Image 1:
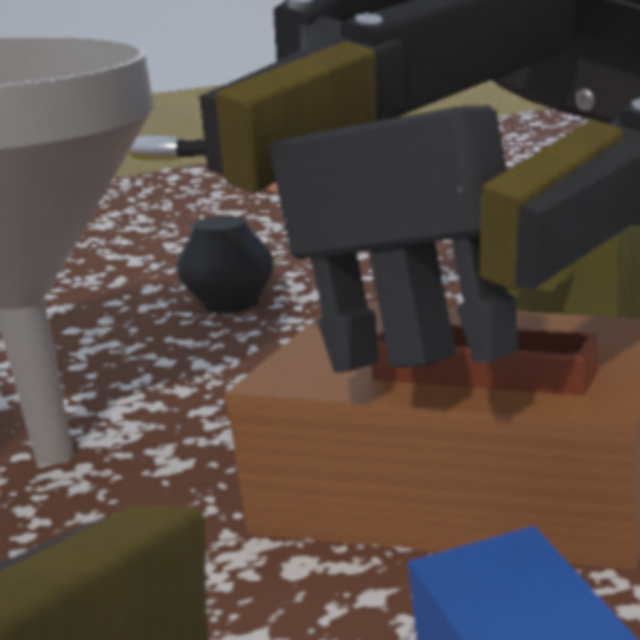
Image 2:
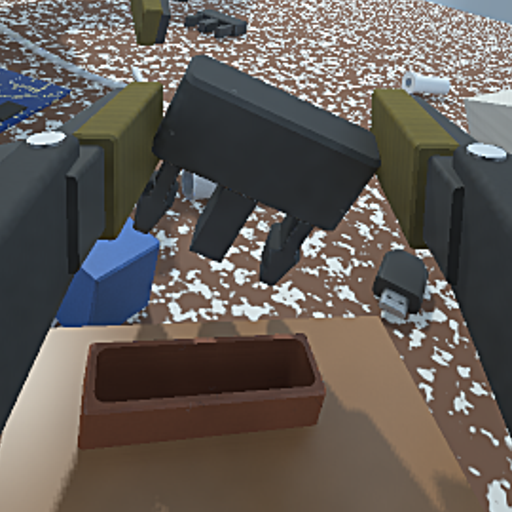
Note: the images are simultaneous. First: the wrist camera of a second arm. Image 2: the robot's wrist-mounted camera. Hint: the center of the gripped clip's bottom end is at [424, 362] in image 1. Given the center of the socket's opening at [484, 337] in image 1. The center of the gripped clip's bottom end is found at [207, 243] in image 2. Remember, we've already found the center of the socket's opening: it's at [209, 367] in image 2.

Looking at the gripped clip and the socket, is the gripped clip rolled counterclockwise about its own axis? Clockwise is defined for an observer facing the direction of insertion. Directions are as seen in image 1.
no

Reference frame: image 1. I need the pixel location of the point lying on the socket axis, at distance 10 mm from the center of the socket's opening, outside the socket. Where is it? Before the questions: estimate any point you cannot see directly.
[480, 285]

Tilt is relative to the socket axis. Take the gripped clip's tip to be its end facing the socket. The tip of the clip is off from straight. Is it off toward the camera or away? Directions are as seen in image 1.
toward

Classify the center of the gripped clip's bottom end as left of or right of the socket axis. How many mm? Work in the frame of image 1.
left, 10 mm

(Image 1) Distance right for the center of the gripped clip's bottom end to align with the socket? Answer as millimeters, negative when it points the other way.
+10

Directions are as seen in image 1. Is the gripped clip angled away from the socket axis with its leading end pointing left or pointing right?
right

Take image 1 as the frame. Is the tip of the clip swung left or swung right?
It's swung right.

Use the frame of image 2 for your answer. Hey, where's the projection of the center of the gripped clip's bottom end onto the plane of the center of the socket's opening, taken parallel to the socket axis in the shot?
[202, 263]

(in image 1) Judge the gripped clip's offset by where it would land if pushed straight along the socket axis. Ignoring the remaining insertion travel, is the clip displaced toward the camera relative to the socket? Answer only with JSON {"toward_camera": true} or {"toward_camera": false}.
{"toward_camera": true}

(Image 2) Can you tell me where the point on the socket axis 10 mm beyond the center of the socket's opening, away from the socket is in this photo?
[220, 318]

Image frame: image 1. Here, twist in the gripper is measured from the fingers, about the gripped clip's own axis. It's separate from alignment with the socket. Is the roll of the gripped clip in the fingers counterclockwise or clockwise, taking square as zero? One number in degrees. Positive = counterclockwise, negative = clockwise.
-4

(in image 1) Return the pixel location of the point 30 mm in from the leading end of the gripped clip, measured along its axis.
[388, 174]

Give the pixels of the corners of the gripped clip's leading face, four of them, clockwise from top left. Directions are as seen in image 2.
[143, 200], [275, 256], [273, 287], [131, 228]

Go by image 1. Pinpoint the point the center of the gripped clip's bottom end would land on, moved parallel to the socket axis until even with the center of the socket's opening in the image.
[426, 391]

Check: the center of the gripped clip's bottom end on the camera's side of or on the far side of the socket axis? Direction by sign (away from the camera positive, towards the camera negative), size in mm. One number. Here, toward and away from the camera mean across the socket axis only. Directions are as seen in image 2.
+23
